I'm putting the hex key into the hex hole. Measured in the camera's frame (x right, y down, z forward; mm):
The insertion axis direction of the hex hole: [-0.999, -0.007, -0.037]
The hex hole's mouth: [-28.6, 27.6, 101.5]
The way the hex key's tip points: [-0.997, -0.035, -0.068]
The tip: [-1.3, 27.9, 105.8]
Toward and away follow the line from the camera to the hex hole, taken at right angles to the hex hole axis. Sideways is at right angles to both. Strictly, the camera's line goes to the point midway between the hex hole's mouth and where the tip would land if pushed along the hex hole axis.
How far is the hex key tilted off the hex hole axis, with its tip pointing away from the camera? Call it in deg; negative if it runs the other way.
-2
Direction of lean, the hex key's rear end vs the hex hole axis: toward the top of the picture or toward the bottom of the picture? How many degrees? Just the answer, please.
1° down
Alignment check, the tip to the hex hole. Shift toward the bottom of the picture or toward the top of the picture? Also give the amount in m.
0.001 m down
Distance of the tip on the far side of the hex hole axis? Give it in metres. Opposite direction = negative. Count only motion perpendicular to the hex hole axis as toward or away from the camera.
0.003
